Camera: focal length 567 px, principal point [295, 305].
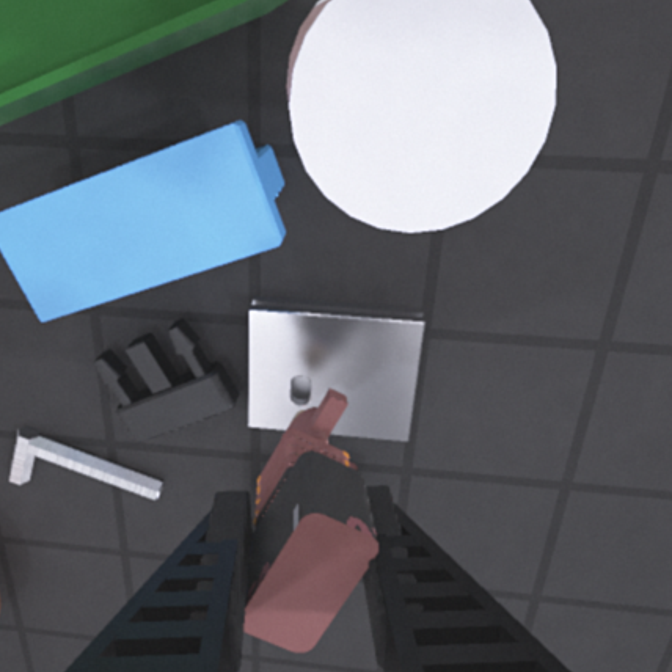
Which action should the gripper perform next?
Swing the held piece's rear end 6° left and 7° away from the camera, pivoting on its tip. Turn it 26° counterclockwise, as seen from its rear end. Move the held piece 2.1 mm left and 1.0 mm away from the camera. Then slide it straight in.

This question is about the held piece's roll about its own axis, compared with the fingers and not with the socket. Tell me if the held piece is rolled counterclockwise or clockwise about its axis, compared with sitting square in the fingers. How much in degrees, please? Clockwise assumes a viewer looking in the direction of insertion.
30° clockwise

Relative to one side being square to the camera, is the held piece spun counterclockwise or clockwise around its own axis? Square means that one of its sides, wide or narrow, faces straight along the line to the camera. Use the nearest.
Clockwise
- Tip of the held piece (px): [301, 425]
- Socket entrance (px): [300, 391]
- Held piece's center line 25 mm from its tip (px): [302, 473]
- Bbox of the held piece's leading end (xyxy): [287, 409, 315, 440]
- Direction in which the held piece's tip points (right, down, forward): [-0.01, -0.29, 0.96]
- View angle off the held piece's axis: 29°
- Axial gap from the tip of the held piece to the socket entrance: 19.6 mm
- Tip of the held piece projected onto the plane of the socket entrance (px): [307, 390]
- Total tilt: 9°
